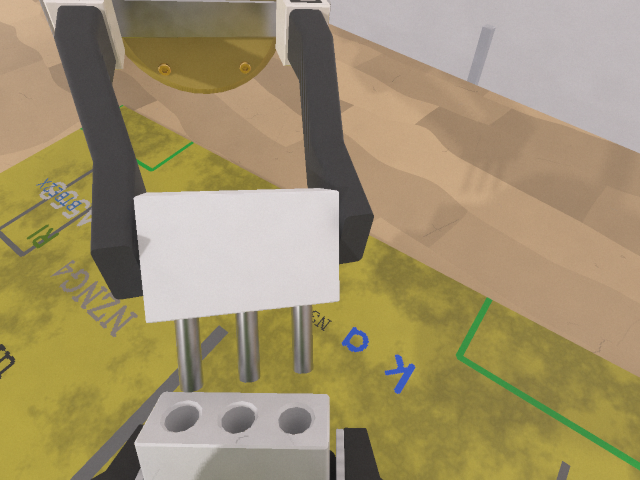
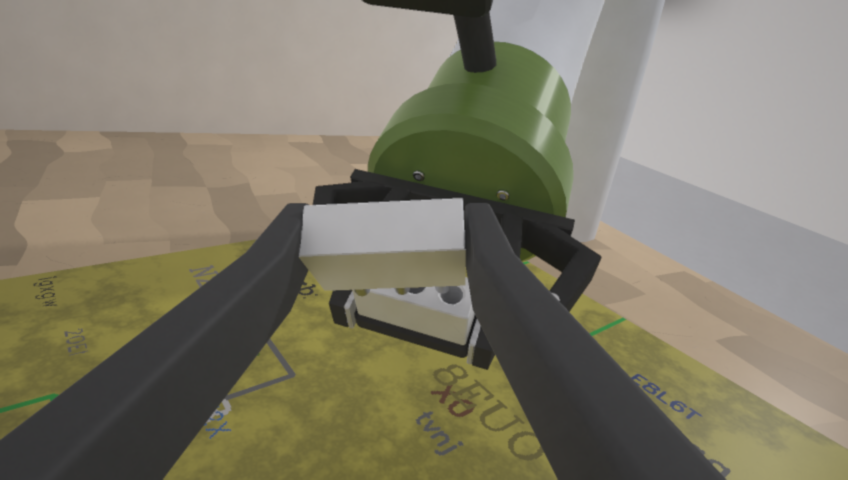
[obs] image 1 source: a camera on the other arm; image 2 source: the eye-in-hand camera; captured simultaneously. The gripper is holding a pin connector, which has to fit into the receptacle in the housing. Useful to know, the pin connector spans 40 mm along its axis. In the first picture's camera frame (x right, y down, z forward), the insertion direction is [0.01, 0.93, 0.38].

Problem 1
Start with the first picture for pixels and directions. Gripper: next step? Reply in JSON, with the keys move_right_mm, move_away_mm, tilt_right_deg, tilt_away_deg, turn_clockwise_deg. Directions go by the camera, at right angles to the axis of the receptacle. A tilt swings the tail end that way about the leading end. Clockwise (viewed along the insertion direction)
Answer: {"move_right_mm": -3.4, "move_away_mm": -5.0, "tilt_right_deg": -3, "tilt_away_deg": -12, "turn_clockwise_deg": 18}

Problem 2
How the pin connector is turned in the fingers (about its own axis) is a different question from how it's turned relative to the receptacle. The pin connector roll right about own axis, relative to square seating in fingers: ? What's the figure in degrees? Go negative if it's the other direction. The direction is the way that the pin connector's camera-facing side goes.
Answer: 0.6

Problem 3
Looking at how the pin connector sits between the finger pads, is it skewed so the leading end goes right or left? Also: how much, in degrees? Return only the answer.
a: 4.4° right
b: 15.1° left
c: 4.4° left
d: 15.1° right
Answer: c

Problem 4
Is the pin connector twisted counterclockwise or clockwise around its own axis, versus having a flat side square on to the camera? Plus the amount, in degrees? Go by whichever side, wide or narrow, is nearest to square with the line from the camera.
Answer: Counterclockwise, 4.8°
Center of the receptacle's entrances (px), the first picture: (237, 416)
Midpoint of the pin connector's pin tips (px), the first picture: (249, 376)
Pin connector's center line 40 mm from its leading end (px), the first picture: (240, 192)
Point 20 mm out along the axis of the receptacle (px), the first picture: (228, 337)
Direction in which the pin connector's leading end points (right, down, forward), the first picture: [0.01, 0.98, 0.18]
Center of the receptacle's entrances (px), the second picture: (414, 283)
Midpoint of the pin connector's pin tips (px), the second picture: (402, 287)
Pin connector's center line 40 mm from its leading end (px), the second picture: (381, 226)
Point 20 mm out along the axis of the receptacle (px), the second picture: (412, 245)
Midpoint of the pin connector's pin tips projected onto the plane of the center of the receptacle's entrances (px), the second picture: (403, 296)
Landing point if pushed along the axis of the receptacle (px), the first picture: (251, 396)
